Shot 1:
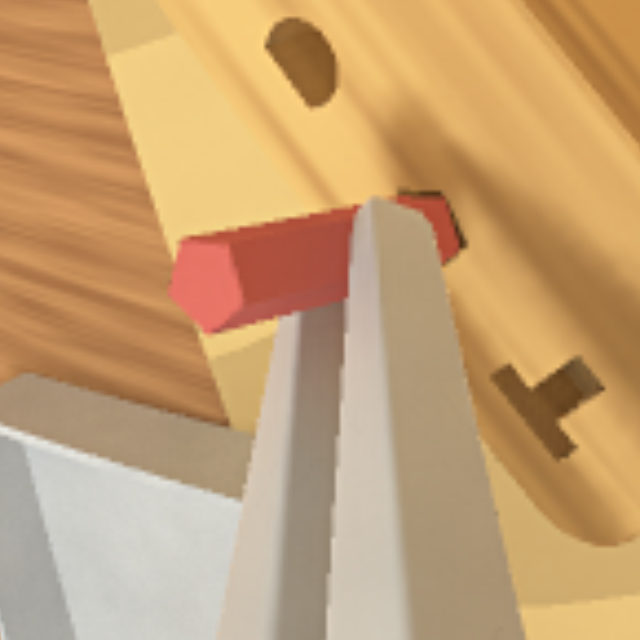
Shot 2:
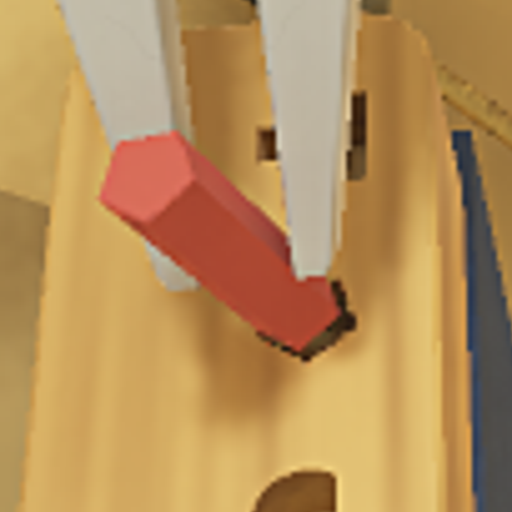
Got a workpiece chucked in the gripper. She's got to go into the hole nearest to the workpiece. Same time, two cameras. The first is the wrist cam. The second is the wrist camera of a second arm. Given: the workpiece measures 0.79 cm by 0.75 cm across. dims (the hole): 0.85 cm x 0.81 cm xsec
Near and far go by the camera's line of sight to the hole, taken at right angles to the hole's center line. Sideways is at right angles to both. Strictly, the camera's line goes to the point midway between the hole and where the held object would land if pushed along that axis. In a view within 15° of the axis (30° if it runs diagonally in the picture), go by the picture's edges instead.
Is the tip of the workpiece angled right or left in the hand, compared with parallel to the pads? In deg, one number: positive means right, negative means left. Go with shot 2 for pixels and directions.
11
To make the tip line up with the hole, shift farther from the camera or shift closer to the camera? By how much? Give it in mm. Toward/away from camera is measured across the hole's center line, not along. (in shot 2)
closer, 0.5 mm
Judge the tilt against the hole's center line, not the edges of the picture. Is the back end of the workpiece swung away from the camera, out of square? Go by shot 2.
No
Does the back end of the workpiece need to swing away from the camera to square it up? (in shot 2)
Yes
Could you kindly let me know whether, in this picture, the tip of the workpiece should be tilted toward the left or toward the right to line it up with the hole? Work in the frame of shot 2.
The tip should be tilted toward the left.
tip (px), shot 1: x=424, y=232
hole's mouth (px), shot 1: x=425, y=229
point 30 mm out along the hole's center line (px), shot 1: x=205, y=361
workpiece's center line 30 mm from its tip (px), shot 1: x=210, y=282
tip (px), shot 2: x=298, y=309
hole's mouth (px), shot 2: x=307, y=317
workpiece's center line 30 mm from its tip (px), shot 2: x=149, y=178
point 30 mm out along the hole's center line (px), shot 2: x=236, y=125
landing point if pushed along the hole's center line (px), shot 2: x=301, y=315
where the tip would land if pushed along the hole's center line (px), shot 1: x=431, y=228
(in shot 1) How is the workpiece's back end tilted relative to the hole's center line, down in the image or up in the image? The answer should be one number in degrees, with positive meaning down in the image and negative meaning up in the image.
-10
